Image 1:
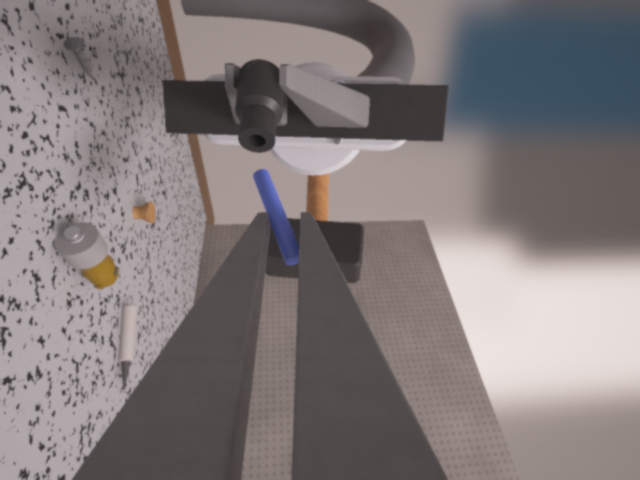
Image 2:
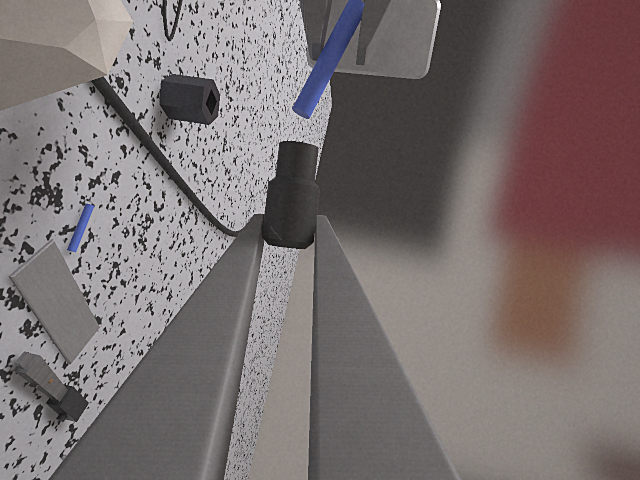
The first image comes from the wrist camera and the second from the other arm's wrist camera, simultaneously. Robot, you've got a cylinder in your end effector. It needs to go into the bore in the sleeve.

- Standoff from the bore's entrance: 6 mm
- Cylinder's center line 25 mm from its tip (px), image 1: (291, 253)
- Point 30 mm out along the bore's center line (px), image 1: (248, 247)
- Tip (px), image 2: (300, 113)
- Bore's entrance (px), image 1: (256, 140)
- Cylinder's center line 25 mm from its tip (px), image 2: (353, 12)
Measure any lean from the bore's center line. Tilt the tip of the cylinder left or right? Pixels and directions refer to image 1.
Right
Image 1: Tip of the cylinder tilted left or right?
Left
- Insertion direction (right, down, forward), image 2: [-0.12, 0.99, 0.03]
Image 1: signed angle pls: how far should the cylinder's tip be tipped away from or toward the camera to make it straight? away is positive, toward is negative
-7°
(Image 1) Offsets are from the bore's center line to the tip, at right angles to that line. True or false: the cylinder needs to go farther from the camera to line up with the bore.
False
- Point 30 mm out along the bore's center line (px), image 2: (314, 17)
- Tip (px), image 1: (260, 174)
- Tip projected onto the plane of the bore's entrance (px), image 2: (297, 139)
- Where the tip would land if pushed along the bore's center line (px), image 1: (261, 157)
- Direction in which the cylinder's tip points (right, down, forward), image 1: [-0.36, -0.81, 0.46]
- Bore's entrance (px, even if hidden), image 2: (299, 146)
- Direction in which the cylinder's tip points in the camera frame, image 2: [-0.46, 0.89, -0.01]
